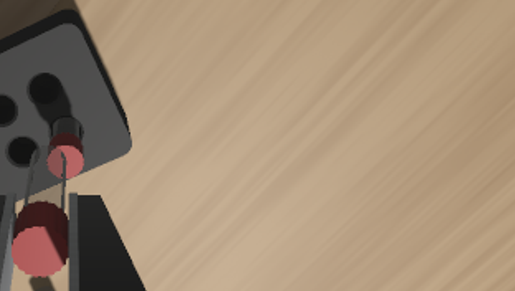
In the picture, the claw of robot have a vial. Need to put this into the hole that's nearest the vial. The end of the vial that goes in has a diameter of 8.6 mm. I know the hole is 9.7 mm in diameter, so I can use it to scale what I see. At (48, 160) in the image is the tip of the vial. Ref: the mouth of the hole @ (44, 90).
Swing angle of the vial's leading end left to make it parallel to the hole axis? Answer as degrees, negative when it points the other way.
1
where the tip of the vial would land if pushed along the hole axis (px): (54, 88)
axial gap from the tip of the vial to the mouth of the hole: 58.8 mm
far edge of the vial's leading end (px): (47, 175)
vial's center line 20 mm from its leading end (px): (45, 196)
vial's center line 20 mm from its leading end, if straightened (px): (46, 196)
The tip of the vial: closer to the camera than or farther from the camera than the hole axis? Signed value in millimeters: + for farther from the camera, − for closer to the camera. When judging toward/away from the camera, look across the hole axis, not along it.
-0.8
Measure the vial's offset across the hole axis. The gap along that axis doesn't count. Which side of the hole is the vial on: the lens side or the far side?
the lens side
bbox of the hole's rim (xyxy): [29, 75, 60, 104]
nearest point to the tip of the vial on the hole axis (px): (36, 162)
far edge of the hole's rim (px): (43, 104)
